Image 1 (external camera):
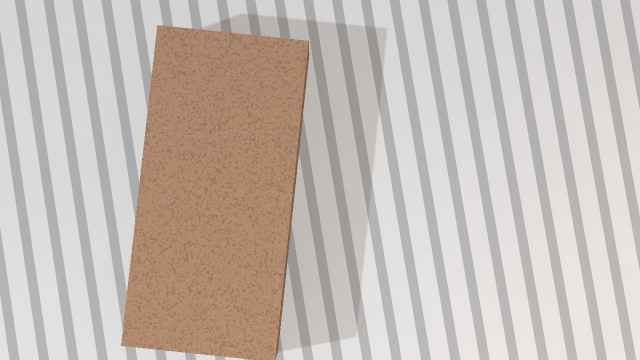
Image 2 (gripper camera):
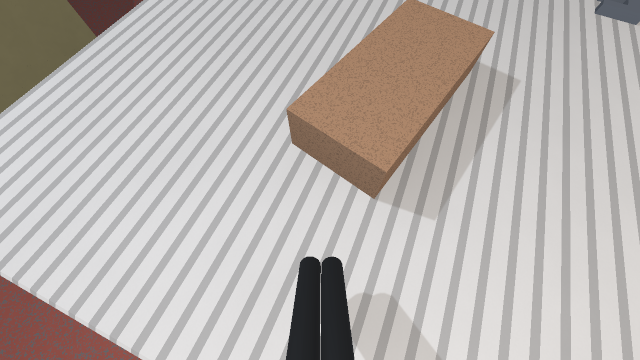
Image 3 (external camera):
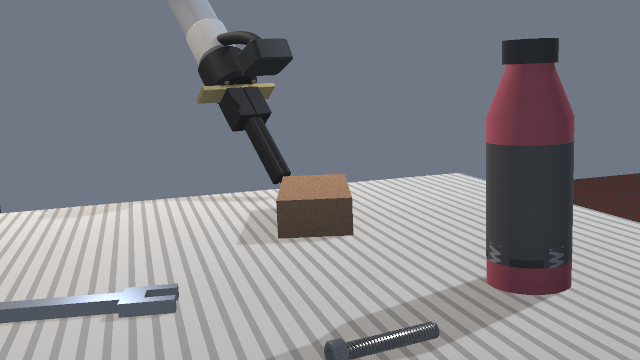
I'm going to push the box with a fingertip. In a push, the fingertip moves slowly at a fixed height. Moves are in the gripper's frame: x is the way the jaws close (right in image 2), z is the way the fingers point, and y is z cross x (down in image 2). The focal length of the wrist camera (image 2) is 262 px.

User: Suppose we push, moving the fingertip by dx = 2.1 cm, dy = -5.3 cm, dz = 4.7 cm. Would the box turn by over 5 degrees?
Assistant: No.

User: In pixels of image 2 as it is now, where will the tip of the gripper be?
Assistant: (362, 133)

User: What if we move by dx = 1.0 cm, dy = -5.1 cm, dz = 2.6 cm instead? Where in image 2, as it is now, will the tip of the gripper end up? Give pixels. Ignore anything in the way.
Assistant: (344, 141)

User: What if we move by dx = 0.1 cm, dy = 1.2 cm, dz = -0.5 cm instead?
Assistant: (322, 309)

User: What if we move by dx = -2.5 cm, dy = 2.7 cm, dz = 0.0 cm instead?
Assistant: (262, 330)
